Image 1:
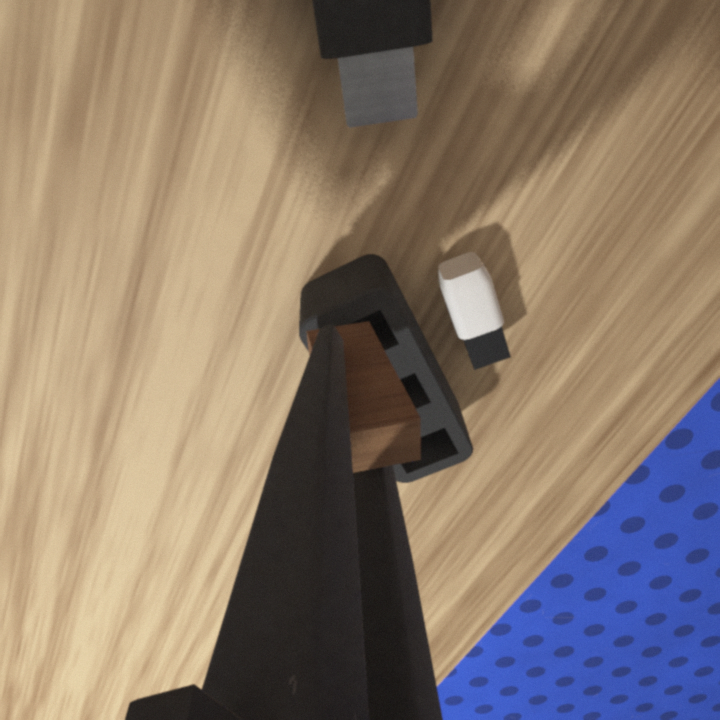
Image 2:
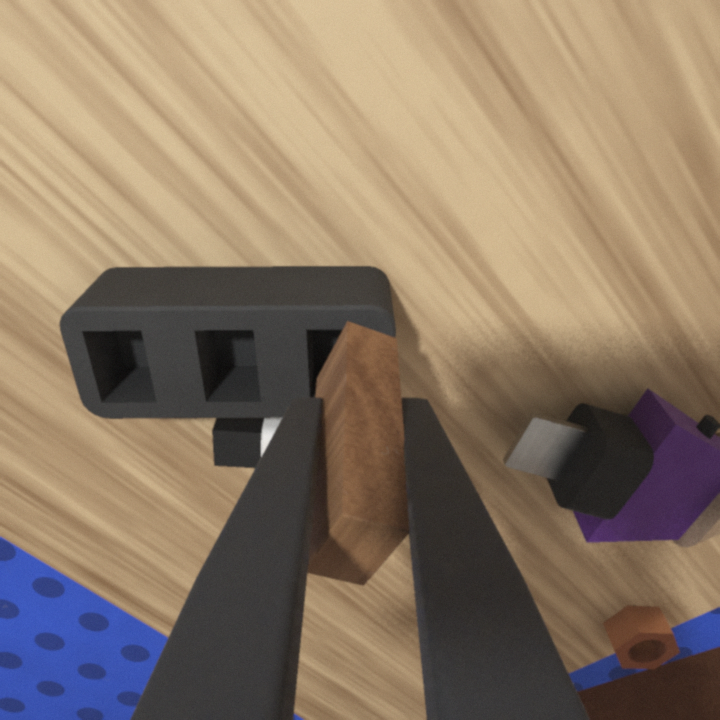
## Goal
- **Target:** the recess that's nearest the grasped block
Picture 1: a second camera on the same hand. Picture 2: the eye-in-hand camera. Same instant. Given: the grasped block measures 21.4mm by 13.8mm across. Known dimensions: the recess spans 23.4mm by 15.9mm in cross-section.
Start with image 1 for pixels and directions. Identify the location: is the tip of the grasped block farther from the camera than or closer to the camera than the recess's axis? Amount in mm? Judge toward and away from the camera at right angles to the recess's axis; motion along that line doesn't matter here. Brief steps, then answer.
Image 1: tip at [339, 343], recess at [360, 340]
Image 2: tip at [355, 358], recess at [336, 366]
Let g be the gap along the axis, d the offset away from image 1's camera, and s the offset to the right in image 1
s ≈ -7.3 mm
In image 1 it looks 0.1 mm out along the axis: 0.53 g + 0.85 d + 0.03 s = 0.1
In image 2 it looks -2.5 mm out along the axis: 0.52 g - 0.28 d + 0.81 s = -2.5
Solving: g = 5.1 mm, d = -2.8 mm
=> Closer, 2.8 mm
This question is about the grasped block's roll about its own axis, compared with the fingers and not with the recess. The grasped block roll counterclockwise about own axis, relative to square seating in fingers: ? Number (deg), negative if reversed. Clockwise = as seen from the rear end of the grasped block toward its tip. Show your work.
Across its tip, its midline runs from [309, 348] to [368, 339]
Square in the fingers, that would run from [313, 358] to [365, 328]
So it's rolled about 24° clockwise
=> -24
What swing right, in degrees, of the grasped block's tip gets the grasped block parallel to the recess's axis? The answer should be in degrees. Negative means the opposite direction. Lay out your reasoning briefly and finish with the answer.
Tip at [339, 343]
50 mm back along its center line: [374, 429]
If it were straight, that would be at [345, 441]
The difference has a component of 29.6 px right
At about 3.69 px/mm, that's 29.6 / 3.69 = 8.0 mm
Its rear end leans asin(8.0 / 50) = 9° that way, so its tip points left
=> +9
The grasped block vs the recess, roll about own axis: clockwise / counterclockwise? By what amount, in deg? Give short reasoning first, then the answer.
Across its tip, its midline runs from [309, 348] to [368, 339]
Matched to the recess, that would run from [313, 358] to [365, 328]
So it's rolled about 24° clockwise
=> Clockwise, 24°
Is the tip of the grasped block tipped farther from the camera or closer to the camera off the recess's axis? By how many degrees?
Farther, 3°
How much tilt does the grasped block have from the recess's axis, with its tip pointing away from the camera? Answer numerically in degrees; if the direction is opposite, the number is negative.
+3
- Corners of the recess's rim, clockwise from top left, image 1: [319, 337], [380, 309], [399, 344], [340, 370]
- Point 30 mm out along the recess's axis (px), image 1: [366, 392]
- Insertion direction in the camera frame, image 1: [-0.06, -0.56, 0.83]
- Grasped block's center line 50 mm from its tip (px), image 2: [354, 517]
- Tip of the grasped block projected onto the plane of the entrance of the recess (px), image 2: [355, 348]
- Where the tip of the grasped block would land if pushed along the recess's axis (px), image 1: [338, 336]
